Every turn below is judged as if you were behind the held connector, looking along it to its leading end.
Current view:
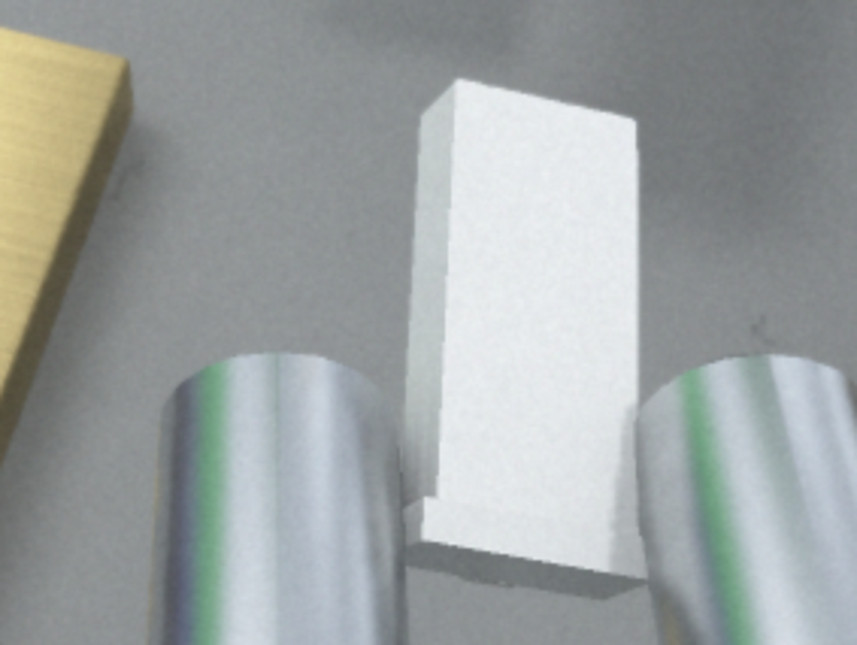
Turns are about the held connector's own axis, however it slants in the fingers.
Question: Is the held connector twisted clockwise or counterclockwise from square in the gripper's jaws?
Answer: Clockwise
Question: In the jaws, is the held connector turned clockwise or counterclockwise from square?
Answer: Clockwise
